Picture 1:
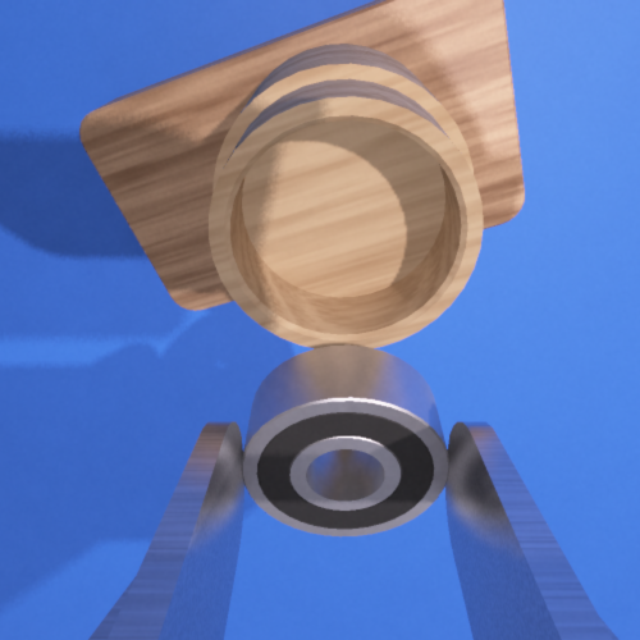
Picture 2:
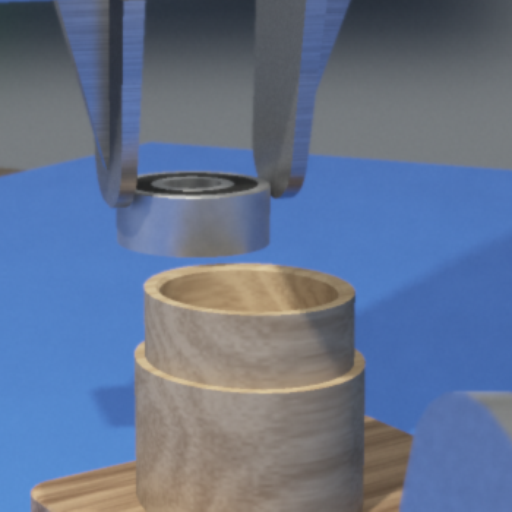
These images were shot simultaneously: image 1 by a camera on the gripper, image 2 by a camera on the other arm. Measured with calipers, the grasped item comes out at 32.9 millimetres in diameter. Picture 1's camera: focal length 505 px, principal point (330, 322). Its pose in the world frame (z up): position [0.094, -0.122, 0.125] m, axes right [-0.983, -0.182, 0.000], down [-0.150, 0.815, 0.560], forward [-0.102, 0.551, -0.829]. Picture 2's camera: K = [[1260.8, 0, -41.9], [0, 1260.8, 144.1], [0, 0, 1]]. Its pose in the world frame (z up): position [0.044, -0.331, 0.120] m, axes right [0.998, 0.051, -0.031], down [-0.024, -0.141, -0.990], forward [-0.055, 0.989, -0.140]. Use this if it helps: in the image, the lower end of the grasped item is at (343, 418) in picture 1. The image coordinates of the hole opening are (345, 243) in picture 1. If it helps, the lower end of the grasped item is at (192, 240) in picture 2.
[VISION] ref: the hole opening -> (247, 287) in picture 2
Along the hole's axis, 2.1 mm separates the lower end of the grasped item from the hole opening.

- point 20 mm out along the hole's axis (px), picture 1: (349, 319)
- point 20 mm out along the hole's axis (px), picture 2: (247, 185)
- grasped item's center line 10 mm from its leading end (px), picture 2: (192, 195)
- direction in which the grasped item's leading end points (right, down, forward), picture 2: [0.03, 0.99, 0.14]
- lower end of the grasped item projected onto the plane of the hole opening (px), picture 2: (192, 249)
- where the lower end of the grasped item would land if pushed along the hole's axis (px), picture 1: (343, 410)

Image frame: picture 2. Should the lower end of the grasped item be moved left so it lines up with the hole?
no

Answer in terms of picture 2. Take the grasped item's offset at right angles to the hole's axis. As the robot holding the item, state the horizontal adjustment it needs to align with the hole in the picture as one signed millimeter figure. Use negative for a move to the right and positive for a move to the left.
-11.0 mm

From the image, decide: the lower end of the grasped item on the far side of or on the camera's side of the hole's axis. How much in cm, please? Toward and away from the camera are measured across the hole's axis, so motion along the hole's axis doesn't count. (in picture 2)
3.14 cm to the far side

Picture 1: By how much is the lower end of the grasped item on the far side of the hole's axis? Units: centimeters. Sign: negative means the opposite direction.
3.33

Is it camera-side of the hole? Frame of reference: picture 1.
No.

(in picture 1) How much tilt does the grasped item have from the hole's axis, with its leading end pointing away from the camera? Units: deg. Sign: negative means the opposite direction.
0

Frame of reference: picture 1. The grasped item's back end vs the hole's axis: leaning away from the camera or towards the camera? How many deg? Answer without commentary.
0°
